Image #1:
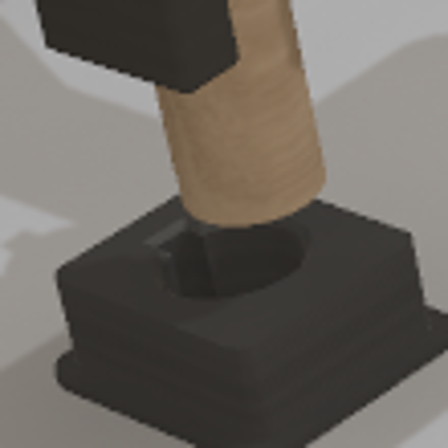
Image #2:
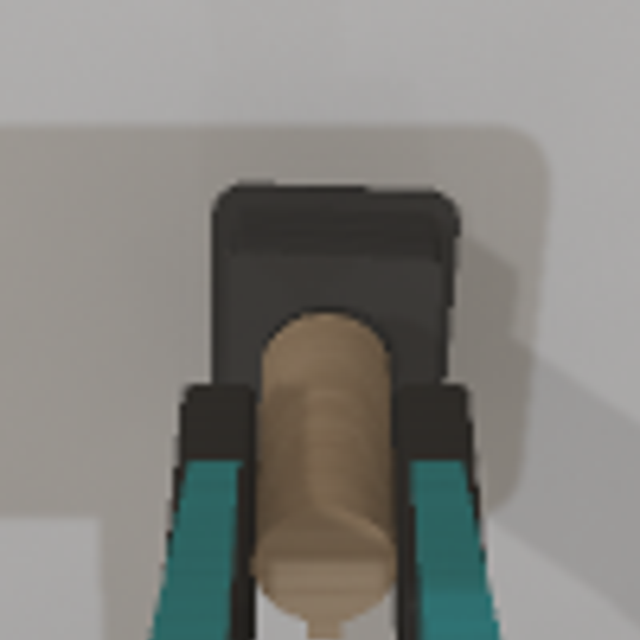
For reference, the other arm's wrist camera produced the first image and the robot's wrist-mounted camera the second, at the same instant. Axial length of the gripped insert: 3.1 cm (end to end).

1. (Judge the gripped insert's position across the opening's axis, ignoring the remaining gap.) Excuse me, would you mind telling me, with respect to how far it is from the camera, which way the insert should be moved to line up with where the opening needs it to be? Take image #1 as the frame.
Farther from the camera
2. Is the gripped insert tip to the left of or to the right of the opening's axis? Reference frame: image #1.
right
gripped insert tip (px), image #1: (254, 187)
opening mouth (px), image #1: (232, 255)
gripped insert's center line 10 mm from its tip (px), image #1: (230, 80)
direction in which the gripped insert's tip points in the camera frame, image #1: [0.13, 0.81, 0.58]
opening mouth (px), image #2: (330, 363)
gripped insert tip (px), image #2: (325, 369)
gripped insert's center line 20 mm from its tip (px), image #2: (325, 492)
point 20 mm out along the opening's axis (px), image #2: (328, 485)
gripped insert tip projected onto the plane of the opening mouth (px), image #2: (326, 326)
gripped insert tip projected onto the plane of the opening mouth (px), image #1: (272, 265)
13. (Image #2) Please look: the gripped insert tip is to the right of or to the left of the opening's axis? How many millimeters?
0 mm
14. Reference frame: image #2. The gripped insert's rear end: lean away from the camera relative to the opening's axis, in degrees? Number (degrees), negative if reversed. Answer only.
-1
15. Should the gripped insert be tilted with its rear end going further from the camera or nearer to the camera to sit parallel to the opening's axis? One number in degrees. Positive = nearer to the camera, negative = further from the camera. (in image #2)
-1
